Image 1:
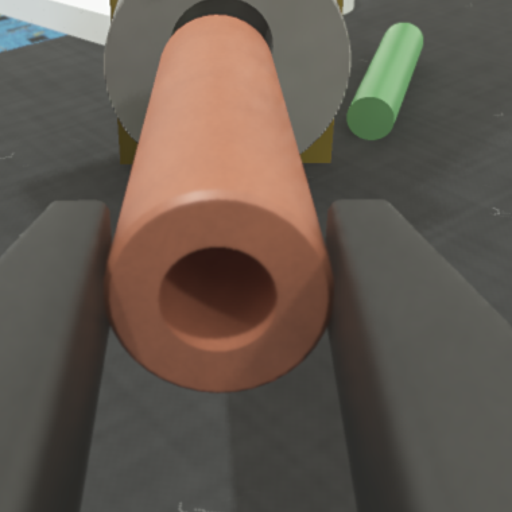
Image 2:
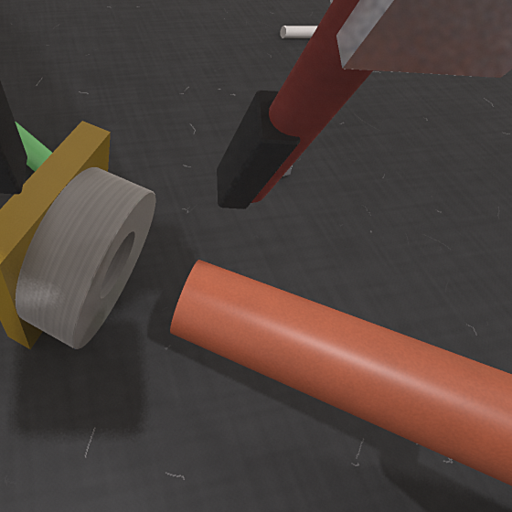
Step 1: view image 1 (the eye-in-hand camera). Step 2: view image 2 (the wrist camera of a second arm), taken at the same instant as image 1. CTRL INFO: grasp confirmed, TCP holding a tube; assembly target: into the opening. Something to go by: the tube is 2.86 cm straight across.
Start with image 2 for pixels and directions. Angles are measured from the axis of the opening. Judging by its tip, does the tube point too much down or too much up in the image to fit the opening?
down
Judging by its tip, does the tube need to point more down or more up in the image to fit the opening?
up
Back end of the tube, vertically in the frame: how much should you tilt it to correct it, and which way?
4°, down
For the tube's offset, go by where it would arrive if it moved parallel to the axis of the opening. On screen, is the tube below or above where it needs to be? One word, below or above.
above
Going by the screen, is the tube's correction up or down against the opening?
The correction is down on the screen.
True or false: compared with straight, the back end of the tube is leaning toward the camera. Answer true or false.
true
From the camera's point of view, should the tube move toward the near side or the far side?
Toward the far side.
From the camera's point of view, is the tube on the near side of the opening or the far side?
The near side.
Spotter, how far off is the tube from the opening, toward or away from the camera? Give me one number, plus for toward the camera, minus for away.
+3.9 mm
